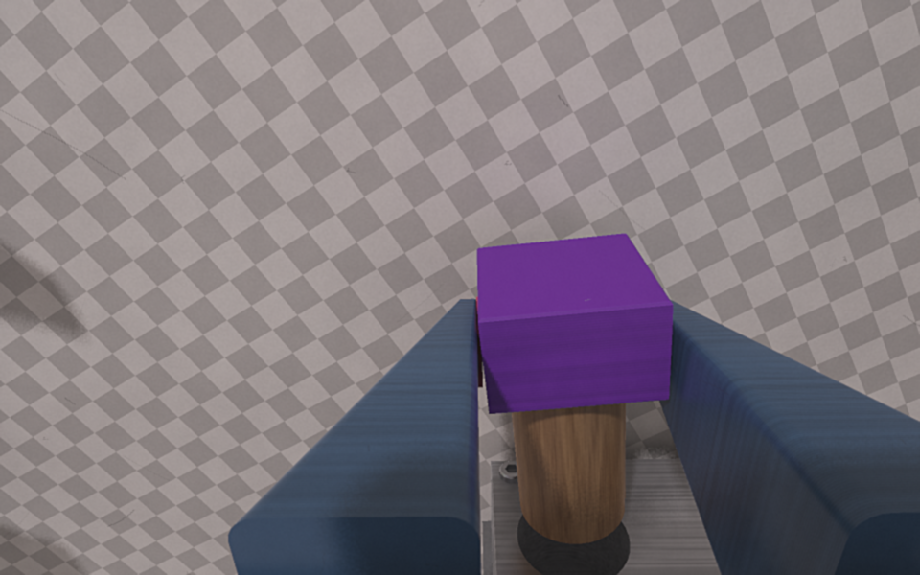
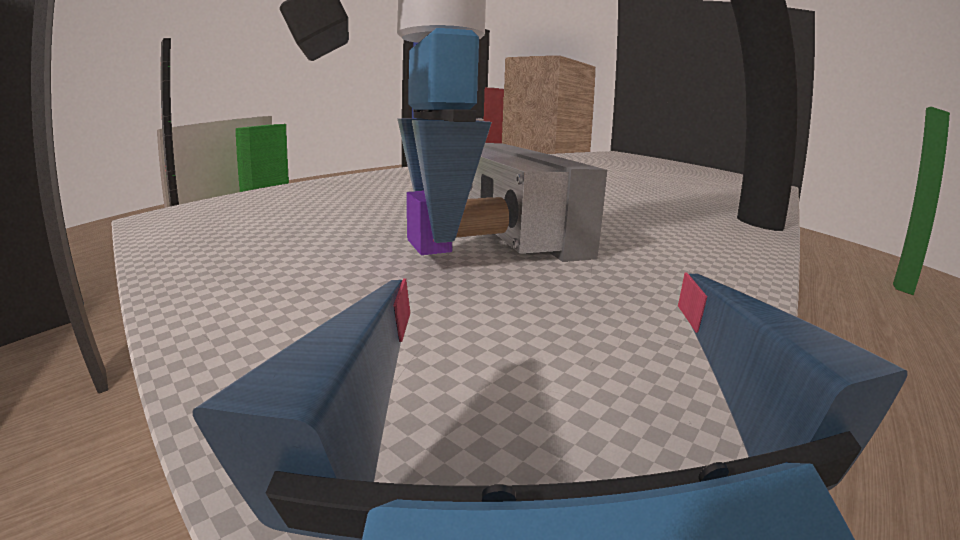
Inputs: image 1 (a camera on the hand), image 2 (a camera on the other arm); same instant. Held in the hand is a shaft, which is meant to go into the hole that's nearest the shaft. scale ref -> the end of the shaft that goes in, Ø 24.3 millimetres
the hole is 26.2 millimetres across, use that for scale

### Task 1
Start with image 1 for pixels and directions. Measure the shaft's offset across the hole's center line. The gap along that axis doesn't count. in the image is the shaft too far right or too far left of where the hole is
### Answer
too far left
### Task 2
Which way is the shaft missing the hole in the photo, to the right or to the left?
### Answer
It's missing it to the left.
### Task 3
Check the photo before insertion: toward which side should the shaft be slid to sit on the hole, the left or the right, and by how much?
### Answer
The right, 1 mm
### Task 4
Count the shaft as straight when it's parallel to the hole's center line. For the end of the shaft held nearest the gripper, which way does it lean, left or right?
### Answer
left
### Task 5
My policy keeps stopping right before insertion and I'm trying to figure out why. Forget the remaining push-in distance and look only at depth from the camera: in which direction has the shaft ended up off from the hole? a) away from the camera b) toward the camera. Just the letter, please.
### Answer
a
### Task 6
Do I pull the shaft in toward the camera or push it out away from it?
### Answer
Pull it in toward the camera, 4 mm.
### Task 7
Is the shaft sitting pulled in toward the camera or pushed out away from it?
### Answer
Pushed out away from the camera, 4 mm.
